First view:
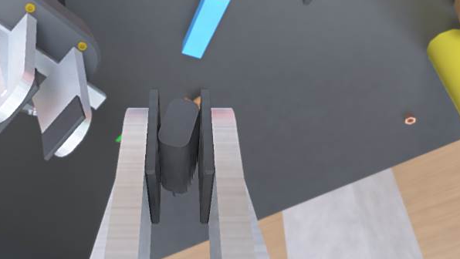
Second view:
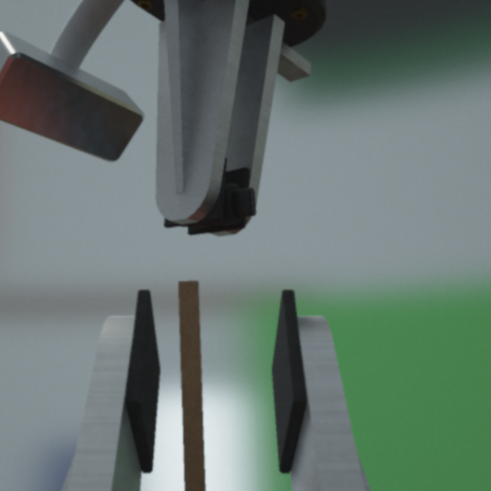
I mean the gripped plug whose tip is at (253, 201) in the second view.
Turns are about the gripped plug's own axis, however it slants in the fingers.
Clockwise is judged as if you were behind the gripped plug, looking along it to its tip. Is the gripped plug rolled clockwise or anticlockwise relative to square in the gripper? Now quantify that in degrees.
16 deg clockwise
